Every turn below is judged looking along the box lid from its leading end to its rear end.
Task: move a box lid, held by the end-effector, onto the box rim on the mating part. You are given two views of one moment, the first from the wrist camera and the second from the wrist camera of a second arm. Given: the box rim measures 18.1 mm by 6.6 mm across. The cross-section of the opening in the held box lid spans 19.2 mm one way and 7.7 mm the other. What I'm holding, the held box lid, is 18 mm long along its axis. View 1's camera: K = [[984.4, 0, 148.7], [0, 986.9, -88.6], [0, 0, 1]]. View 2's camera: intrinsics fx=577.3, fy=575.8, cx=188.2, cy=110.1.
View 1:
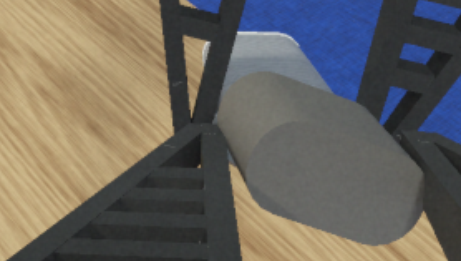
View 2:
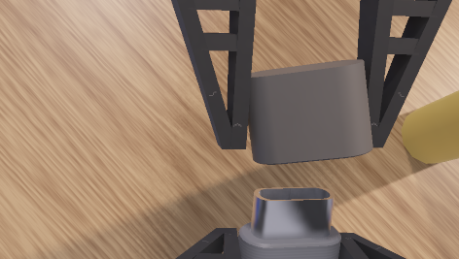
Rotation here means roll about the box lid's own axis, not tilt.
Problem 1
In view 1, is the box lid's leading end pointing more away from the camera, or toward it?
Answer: away
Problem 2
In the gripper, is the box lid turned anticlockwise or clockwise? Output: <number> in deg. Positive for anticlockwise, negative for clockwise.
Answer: 22
